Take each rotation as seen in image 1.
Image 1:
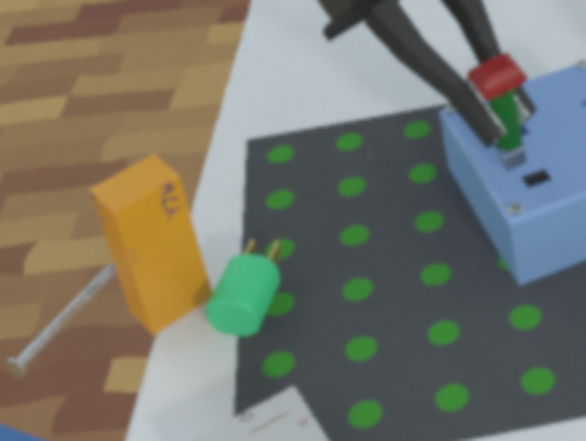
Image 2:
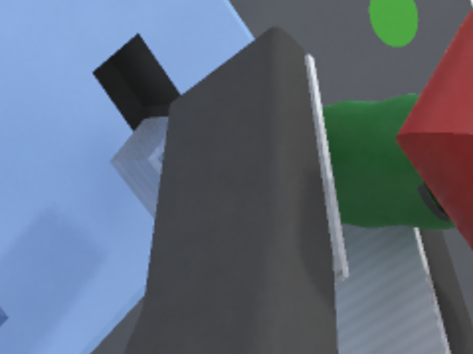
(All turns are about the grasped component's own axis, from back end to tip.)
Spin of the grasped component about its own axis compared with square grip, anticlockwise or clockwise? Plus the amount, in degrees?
Clockwise, 12°
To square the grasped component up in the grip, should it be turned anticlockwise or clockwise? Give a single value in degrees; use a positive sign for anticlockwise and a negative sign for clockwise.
12
